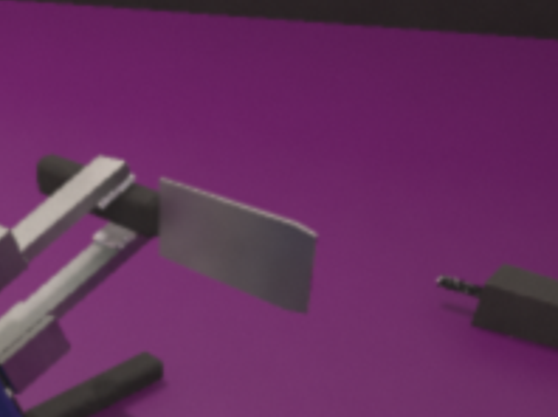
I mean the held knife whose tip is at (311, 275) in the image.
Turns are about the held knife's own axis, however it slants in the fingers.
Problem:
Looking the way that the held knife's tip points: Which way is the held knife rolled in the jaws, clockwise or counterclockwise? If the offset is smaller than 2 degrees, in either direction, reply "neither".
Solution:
counterclockwise
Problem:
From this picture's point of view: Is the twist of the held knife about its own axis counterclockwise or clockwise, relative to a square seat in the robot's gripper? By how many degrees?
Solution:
clockwise, 20 degrees
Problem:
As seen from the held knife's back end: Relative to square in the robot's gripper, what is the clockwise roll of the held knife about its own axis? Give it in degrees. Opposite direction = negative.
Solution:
-20
